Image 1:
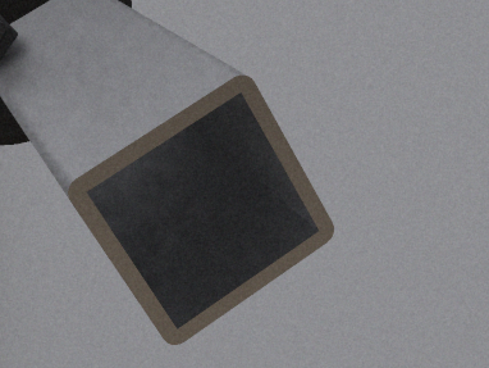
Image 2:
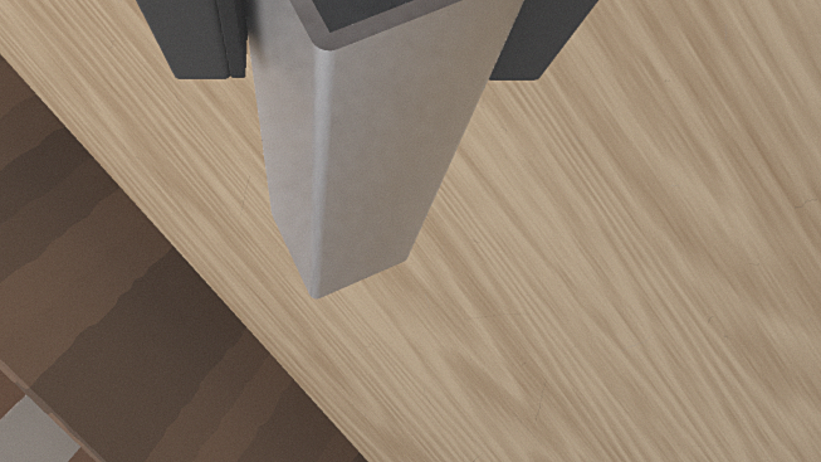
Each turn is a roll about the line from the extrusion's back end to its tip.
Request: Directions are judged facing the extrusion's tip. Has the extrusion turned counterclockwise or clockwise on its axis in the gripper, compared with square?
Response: clockwise

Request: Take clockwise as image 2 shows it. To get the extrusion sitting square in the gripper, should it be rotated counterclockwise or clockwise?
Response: clockwise

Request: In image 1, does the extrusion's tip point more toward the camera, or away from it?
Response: toward

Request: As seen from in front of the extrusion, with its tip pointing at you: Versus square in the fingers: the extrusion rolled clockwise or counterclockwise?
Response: clockwise
